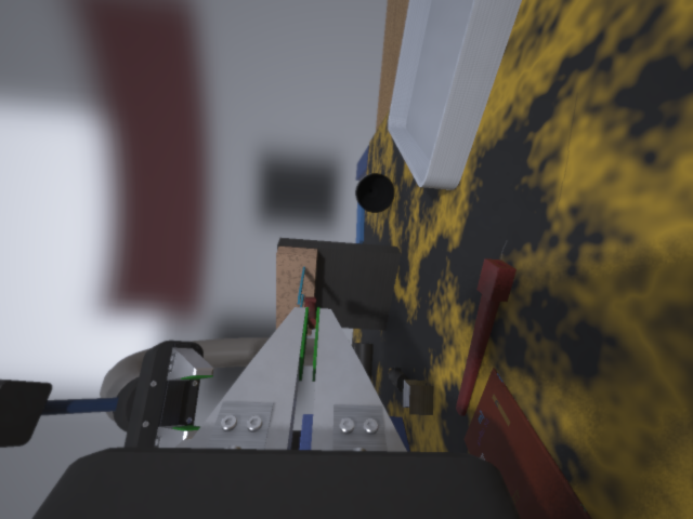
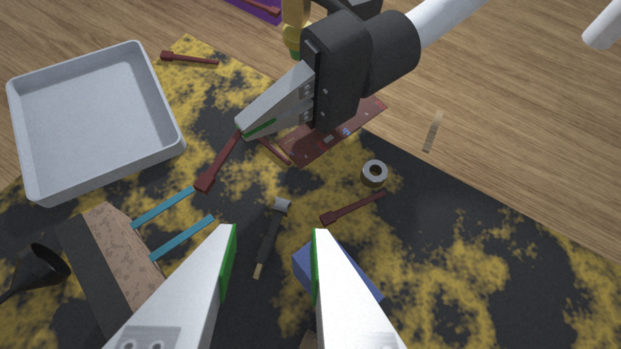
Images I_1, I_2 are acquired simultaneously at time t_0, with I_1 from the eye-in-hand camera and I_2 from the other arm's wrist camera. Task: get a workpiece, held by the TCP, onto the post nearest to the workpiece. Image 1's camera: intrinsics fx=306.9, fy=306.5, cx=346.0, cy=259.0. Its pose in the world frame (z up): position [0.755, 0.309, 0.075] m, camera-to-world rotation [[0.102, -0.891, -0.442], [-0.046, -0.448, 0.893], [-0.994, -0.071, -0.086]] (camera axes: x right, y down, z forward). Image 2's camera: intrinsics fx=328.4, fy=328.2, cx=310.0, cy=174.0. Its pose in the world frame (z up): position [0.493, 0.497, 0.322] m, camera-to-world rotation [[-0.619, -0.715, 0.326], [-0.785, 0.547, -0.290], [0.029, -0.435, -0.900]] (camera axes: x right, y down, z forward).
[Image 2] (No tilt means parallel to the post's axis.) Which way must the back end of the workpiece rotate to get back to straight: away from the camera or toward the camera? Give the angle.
Toward the camera, 17°
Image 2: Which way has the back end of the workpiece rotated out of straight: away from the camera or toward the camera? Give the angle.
Away from the camera, 17°
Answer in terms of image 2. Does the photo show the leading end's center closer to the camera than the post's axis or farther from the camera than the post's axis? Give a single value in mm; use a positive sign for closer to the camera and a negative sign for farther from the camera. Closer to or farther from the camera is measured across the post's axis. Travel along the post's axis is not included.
-7
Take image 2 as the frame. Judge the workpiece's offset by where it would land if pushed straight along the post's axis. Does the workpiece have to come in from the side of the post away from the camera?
Yes
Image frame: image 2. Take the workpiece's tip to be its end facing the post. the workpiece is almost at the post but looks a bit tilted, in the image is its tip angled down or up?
its tip is angled down.
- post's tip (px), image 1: (298, 301)
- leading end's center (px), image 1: (309, 304)
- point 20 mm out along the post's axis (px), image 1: (296, 317)
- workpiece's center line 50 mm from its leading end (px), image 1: (311, 315)
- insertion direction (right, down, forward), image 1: [-0.05, -0.45, 0.89]
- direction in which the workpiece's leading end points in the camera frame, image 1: [-0.14, 0.02, 0.99]
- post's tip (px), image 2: (192, 188)
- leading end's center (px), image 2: (199, 190)
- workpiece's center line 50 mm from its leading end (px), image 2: (232, 143)
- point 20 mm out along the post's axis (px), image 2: (215, 174)
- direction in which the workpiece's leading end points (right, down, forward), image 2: [-0.40, 0.79, -0.45]
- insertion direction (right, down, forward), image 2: [-0.79, 0.55, -0.29]
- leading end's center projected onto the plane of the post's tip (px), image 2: (196, 192)
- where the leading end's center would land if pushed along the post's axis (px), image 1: (310, 302)
